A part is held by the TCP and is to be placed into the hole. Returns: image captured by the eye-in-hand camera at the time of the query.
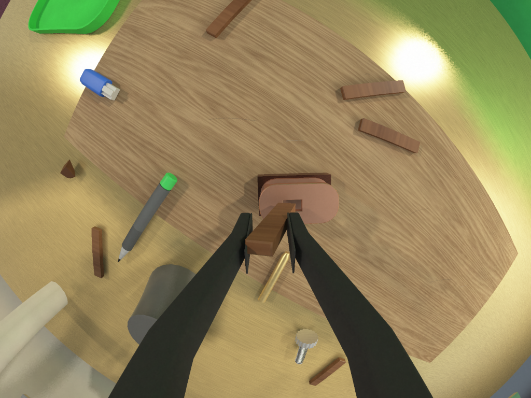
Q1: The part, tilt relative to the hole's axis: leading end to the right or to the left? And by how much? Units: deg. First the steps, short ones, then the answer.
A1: Leading end at (286, 207)
50 mm back along its center line: (266, 237)
If it were straight, that would be at (295, 237)
The difference has a component of 29.1 px to the left
At about 2.36 px/mm, that's 29.1 / 2.36 = 12.3 mm
Its rear end leans asin(12.3 / 50) = 14° that way, so its leading end points to the right
Answer: 14° right

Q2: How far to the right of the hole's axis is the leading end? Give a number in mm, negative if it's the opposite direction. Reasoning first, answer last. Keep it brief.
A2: Leading end at (286, 207), hole at (292, 205)
Gap along the axis ≈ 5.9 mm
Pushed straight in, it lands at (286, 205)
Its miss has a component of 6.3 px to the left
Scale that way ≈ 1.53 px/mm
Offset = 6.3 / 1.53 = 4.1 mm
Answer: -4.1
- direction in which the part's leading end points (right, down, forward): [0.26, -0.22, 0.94]
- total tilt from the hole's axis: 14°
